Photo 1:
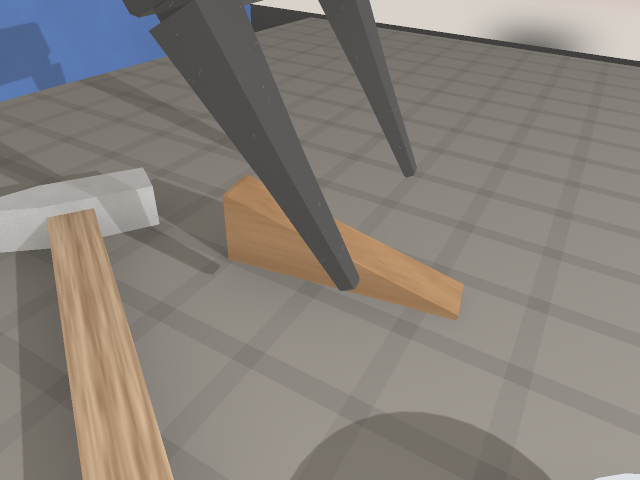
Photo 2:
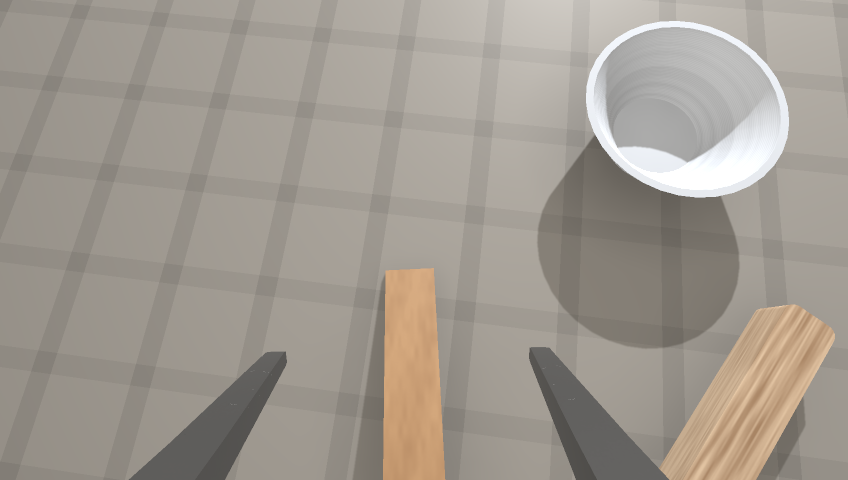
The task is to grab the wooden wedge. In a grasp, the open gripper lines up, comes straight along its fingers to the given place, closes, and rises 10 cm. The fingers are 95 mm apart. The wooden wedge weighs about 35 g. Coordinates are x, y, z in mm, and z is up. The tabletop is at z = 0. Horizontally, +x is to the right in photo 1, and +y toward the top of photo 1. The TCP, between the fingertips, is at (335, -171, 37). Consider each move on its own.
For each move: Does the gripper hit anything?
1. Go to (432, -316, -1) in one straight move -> Yes.
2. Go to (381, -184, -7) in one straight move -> Yes.
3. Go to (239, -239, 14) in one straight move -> Yes.
